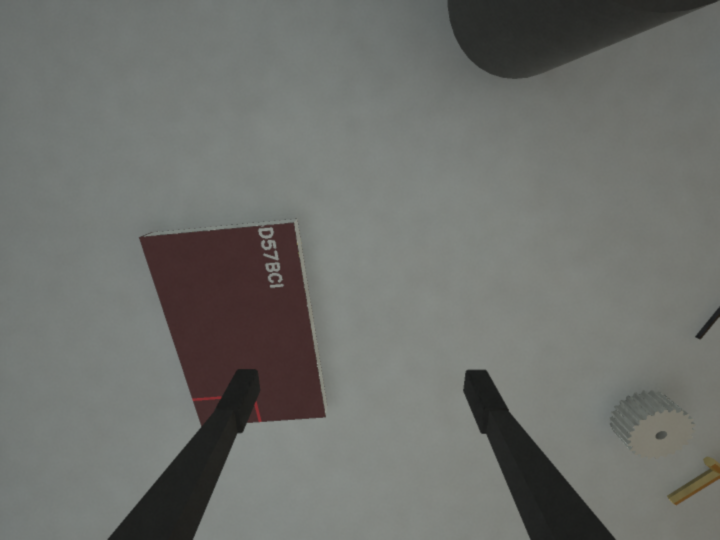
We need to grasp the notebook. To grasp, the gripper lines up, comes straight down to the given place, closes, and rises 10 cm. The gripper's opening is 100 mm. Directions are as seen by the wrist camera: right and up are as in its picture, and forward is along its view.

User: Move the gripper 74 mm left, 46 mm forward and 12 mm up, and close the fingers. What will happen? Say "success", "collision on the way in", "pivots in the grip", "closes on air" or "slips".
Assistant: success

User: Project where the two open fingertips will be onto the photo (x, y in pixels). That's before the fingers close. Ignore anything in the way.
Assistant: [164, 337] and [323, 337]

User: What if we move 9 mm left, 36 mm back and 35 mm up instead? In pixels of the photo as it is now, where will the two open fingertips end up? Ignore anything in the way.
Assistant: [208, 320] and [469, 320]

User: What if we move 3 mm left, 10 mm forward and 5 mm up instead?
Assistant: [258, 363] and [451, 364]

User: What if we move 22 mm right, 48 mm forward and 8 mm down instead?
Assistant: [317, 368] and [475, 368]

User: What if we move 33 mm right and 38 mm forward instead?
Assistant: [332, 359] and [498, 359]

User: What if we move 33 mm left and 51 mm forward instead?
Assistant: [232, 354] and [388, 354]
